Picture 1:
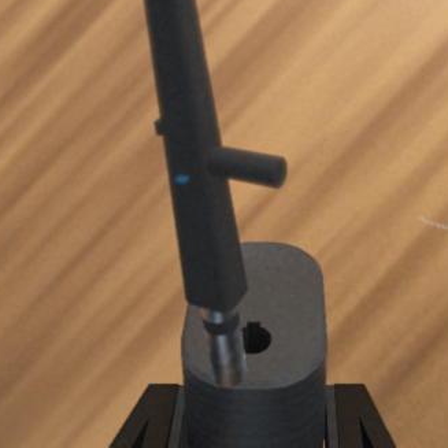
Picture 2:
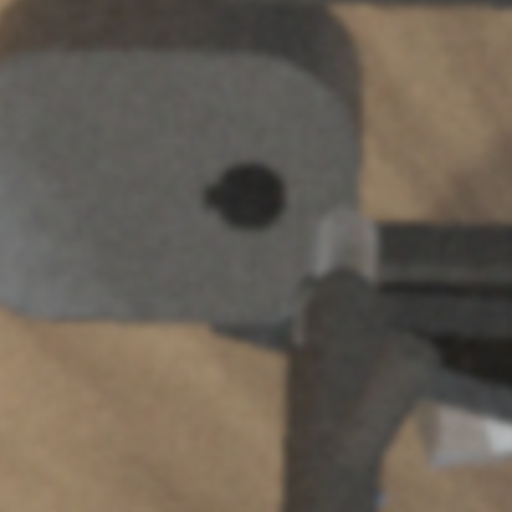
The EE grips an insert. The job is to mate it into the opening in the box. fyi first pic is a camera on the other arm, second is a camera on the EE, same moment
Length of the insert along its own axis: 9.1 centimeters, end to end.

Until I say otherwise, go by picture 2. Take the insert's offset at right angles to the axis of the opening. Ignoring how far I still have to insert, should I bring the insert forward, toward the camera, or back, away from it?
I should bring it forward.
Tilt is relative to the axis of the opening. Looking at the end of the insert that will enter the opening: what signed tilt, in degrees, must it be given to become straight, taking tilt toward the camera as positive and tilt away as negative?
-5°
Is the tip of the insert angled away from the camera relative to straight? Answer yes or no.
no
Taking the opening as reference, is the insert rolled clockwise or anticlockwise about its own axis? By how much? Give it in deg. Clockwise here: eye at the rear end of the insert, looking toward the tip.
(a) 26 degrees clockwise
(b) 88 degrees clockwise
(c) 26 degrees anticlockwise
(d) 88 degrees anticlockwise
a
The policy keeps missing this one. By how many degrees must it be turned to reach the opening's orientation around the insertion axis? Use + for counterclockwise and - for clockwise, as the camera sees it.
26°
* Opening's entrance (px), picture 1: (252, 339)
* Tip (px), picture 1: (229, 374)
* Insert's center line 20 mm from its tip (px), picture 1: (205, 219)
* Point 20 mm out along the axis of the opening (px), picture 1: (248, 193)
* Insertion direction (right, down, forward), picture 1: [0.00, 0.93, 0.38]
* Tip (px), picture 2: (346, 237)
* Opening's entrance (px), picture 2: (249, 197)
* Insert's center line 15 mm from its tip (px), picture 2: (338, 367)
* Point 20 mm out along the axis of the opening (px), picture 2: (226, 339)
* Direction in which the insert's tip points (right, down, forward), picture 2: [-0.02, -0.36, 0.93]
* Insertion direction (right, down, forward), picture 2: [-0.02, -0.27, 0.96]
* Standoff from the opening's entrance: 0.8 mm
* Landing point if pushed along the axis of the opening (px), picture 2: (346, 232)
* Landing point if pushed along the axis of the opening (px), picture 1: (230, 379)
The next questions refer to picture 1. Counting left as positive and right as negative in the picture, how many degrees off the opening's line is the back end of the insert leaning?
5°
